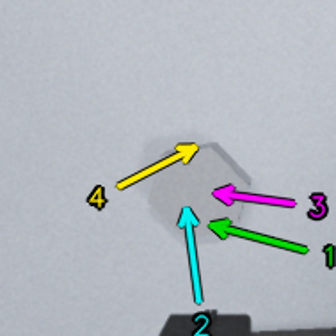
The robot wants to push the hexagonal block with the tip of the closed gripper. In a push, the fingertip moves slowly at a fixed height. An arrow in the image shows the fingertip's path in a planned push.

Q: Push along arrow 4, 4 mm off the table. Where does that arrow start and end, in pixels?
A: From (119, 186) to (194, 147)

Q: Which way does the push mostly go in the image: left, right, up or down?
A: right

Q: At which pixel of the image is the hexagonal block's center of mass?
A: (200, 191)

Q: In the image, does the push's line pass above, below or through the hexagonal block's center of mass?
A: Above it

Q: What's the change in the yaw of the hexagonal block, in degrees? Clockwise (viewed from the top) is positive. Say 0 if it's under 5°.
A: 27
